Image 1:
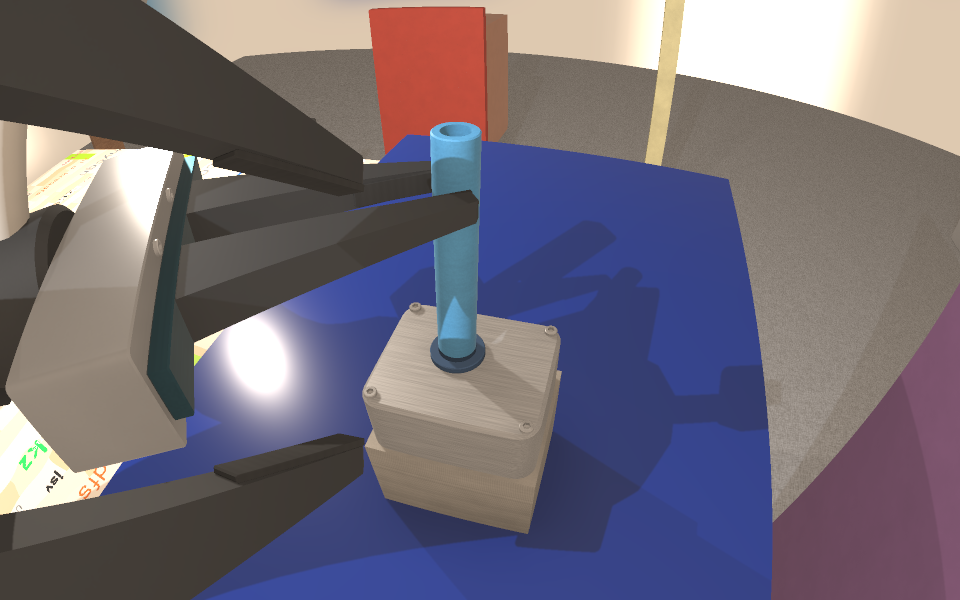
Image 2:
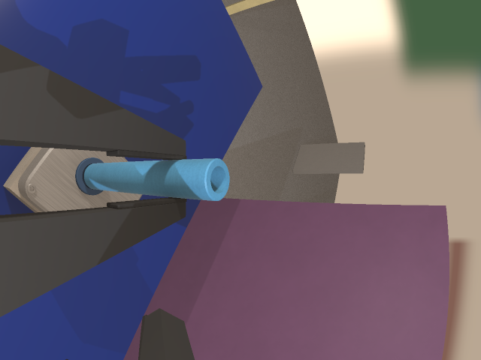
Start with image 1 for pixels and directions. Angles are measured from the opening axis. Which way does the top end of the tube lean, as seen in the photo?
Right
